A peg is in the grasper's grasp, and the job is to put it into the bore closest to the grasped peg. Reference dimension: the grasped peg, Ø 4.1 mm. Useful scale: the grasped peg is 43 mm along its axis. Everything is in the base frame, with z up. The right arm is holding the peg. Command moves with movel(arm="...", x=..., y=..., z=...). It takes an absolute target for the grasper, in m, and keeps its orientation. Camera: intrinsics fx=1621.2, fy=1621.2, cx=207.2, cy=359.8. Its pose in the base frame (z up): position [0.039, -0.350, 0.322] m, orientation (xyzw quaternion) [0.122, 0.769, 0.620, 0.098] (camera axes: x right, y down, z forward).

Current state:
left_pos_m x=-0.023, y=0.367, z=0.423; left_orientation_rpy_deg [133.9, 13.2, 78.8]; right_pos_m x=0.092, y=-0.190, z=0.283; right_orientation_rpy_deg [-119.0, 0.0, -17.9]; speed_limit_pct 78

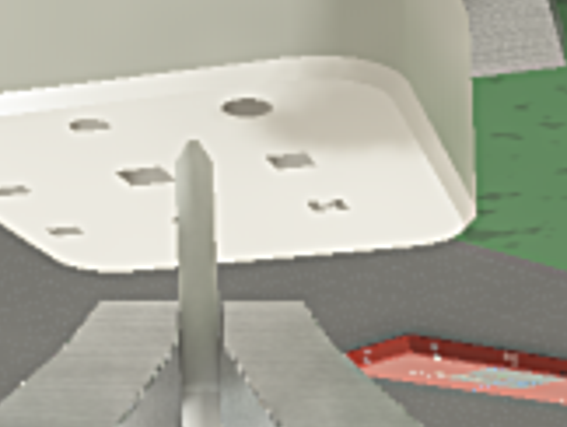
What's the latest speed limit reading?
78%

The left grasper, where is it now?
x=-0.023, y=0.367, z=0.423

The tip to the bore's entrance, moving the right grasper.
movel(arm="right", x=0.086, y=-0.188, z=0.279)

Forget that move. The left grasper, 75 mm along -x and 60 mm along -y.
movel(arm="left", x=-0.098, y=0.307, z=0.423)
